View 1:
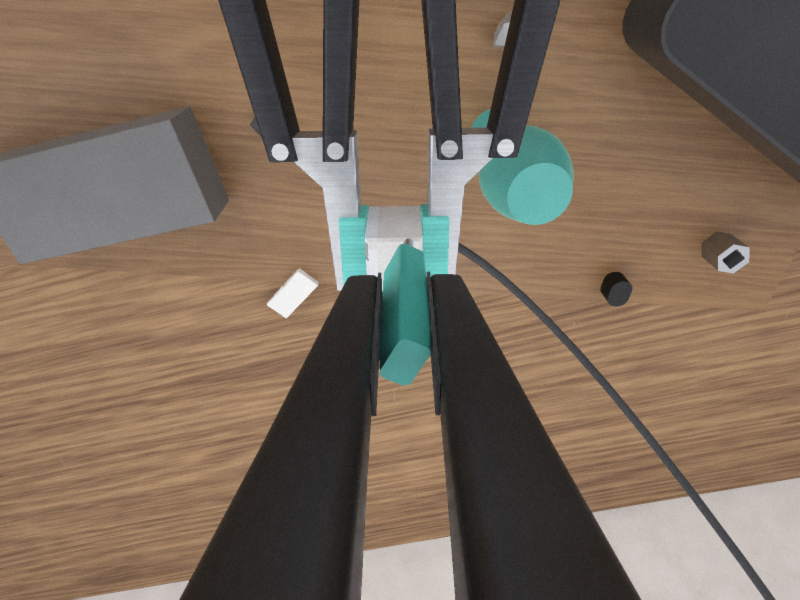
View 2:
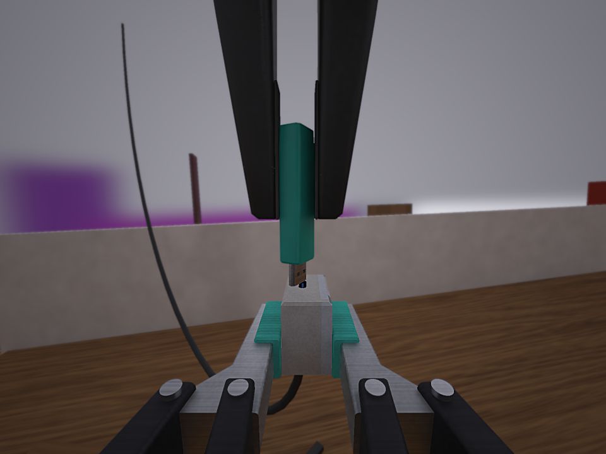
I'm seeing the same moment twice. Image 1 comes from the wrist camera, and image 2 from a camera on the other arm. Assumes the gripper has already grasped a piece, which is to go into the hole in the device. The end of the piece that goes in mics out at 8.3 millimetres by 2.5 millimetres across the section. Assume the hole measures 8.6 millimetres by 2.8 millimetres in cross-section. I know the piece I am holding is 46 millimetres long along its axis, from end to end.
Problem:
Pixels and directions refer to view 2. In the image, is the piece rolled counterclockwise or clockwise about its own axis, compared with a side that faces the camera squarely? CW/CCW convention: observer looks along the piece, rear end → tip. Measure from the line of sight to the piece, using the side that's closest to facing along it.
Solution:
clockwise
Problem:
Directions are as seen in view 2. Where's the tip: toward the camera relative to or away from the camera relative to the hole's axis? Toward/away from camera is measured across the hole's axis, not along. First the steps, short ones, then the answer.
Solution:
View 2: tip at (297, 282), hole at (302, 284)
View 1: tip at (403, 251), hole at (400, 293)
Let g be the gap along the axis, d the offset away from view 2's camera, and s the offset to the right in view 2
s ≈ -1.6 mm
In view 2 it looks 0.5 mm out along the axis: 0.95 g + 0.33 d = 0.5
In view 1 it looks -11.1 mm out along the axis: 0.53 g + 0.85 d + 0.04 s = -11.1
Solving: g = 6.4 mm, d = -17.0 mm
So: toward
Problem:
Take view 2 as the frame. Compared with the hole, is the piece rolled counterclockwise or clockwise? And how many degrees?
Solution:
28 degrees clockwise
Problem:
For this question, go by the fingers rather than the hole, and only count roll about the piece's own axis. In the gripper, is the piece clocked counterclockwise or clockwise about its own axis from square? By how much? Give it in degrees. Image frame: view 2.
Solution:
28 degrees clockwise
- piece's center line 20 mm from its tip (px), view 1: (404, 290)
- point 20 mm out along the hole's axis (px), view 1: (400, 333)
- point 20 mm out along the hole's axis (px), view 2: (302, 231)
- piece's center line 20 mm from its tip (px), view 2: (297, 217)
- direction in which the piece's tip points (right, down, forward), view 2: [0.00, 1.00, 0.09]
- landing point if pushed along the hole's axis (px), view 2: (297, 302)
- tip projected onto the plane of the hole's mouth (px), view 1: (403, 240)
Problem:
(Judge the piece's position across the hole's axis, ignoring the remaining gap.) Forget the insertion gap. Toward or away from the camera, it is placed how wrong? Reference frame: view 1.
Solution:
Too much toward the camera
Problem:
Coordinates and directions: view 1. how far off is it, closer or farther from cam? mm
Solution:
closer, 17.0 mm
